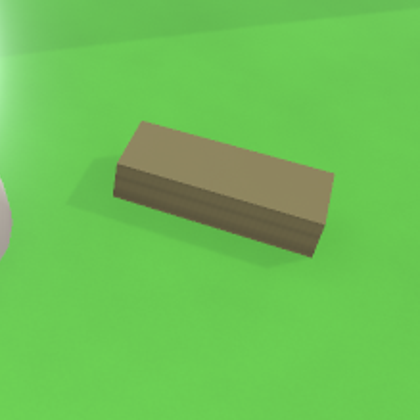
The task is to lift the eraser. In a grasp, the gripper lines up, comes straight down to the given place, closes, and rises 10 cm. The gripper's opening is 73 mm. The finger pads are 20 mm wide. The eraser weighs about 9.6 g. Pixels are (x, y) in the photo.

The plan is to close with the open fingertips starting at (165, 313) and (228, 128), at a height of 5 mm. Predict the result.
It's held firmly, and lifts cleanly.
